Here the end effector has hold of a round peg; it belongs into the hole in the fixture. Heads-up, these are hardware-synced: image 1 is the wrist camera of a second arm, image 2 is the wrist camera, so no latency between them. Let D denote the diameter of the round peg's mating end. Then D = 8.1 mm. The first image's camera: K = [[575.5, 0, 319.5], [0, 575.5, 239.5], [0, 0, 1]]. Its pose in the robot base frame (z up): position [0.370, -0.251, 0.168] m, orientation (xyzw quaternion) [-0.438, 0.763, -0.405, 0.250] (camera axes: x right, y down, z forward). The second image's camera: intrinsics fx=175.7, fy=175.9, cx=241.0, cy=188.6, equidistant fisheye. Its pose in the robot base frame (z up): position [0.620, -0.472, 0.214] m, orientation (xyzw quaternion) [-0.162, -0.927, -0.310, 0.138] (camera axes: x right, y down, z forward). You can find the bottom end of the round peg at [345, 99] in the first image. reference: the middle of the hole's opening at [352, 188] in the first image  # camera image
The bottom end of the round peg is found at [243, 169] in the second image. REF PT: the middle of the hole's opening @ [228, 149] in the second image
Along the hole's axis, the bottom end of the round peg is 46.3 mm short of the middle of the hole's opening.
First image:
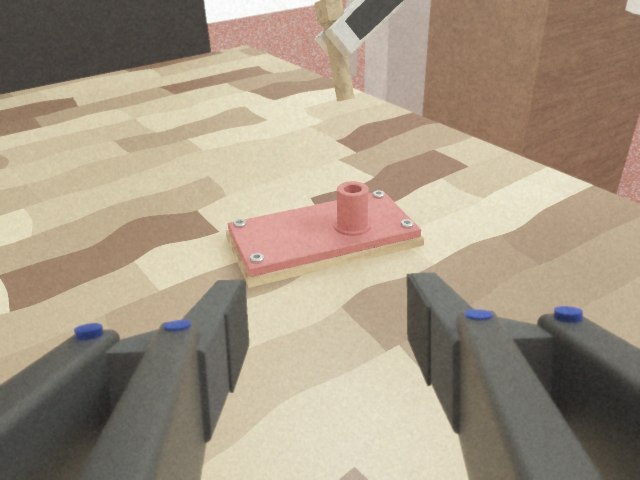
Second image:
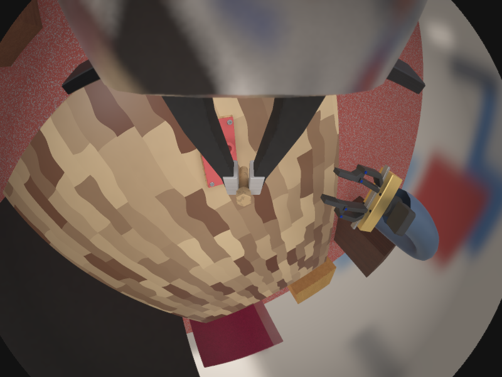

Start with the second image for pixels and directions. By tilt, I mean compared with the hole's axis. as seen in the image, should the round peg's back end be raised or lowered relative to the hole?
it should be raised.
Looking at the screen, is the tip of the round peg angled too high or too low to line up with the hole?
Too high
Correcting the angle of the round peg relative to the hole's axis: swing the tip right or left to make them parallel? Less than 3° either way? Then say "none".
Left
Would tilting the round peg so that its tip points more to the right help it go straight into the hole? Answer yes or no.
no
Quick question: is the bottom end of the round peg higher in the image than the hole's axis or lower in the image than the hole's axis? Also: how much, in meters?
0.0038 m lower
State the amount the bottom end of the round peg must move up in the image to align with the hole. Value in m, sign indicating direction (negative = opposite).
0.0038
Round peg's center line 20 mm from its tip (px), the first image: [337, 54]
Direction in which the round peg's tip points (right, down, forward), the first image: [0.19, 0.95, 0.23]
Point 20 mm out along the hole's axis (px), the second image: [233, 155]
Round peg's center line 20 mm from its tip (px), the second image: [243, 182]
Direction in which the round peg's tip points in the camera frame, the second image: [0.01, -0.62, 0.78]
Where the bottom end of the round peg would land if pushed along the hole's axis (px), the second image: [229, 152]
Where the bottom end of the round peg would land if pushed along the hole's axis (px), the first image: [346, 190]
